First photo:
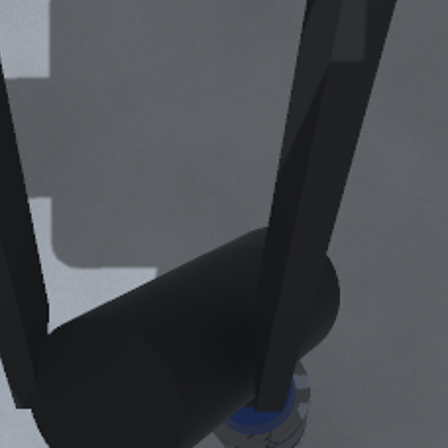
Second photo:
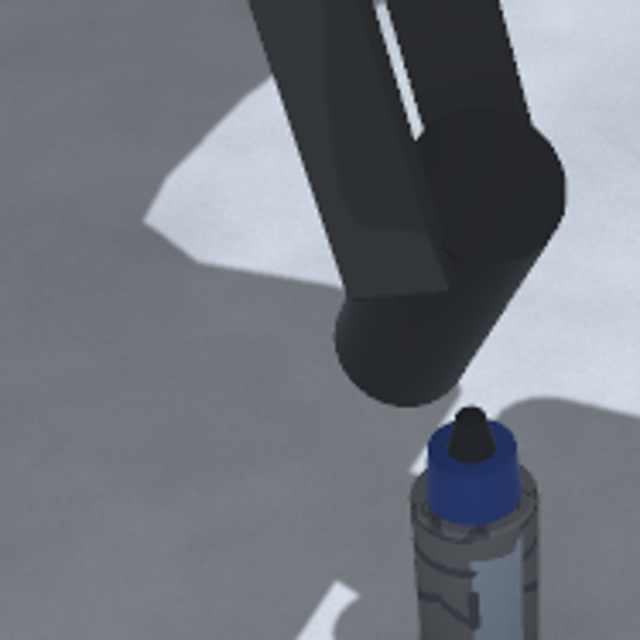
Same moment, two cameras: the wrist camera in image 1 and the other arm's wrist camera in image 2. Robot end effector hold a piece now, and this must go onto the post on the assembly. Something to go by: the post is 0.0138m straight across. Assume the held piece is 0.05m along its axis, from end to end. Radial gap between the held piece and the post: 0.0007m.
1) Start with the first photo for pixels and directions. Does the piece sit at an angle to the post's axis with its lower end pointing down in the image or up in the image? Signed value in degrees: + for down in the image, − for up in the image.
-24.9

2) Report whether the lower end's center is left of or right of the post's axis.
Right

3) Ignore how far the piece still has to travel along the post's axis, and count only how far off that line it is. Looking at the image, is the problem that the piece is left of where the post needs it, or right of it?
It's right of it.

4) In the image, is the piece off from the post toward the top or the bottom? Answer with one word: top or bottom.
top

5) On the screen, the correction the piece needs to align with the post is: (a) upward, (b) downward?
(b) downward

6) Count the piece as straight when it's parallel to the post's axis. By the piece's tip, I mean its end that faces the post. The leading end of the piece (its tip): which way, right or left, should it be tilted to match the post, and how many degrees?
Left, 20.9°

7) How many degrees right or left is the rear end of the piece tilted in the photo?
20.9° left.
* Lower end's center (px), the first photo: [276, 293]
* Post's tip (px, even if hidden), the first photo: [250, 380]
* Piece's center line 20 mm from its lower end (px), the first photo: [219, 330]
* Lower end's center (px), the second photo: [402, 341]
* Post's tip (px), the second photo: [470, 416]
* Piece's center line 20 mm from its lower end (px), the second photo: [432, 285]
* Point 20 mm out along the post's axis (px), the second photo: [465, 296]
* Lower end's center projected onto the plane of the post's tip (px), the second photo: [404, 379]
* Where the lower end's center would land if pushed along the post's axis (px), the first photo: [277, 303]

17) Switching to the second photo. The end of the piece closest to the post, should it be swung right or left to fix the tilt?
It should be swung right.

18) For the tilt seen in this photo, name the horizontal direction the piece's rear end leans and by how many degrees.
Right, 13.3°
